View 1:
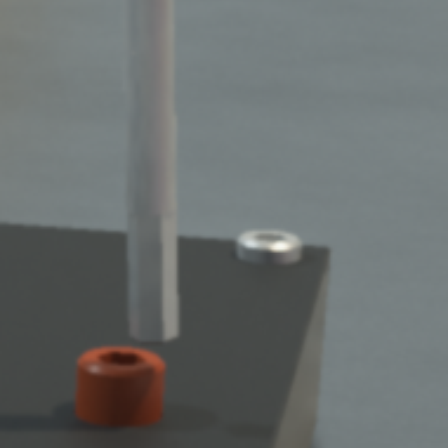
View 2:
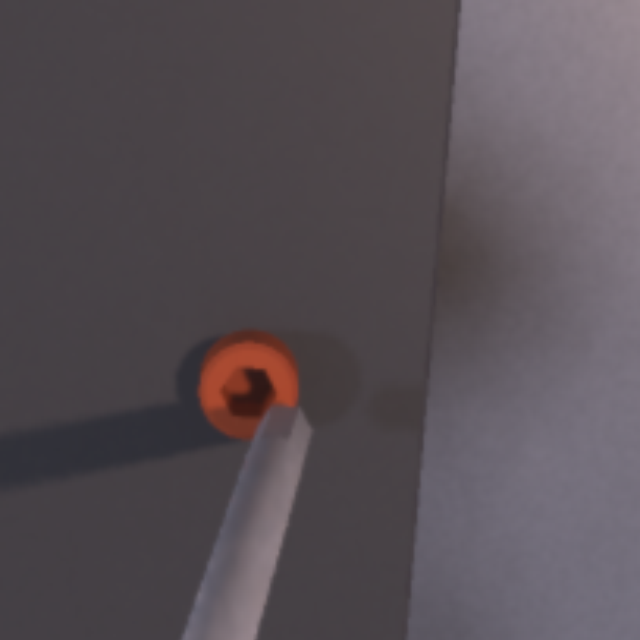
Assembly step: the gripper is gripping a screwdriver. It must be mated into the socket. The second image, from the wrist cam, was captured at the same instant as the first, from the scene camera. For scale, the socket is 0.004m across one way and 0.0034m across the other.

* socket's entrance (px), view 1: (121,358)
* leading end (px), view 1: (153,338)
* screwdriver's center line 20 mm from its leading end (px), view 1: (149,76)
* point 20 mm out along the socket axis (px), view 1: (135,101)
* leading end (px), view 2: (284,428)
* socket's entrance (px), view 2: (248,392)
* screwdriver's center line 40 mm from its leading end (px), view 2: (232,594)
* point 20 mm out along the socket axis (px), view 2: (245,466)
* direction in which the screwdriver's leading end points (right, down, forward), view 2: [0.13, -0.33, 0.94]
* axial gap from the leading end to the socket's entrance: 2 mm
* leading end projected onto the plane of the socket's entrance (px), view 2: (284,420)
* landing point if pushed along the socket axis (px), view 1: (151,367)

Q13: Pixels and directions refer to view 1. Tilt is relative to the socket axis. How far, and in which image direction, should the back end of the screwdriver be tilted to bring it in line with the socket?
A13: 4° to the right

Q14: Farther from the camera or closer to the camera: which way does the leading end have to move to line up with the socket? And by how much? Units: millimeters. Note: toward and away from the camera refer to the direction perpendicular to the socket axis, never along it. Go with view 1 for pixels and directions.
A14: farther, 2 mm

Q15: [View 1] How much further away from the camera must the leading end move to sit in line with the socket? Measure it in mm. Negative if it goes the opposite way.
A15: 2

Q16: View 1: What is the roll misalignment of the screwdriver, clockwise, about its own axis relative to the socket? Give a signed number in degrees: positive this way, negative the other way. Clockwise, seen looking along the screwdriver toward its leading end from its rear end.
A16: -1
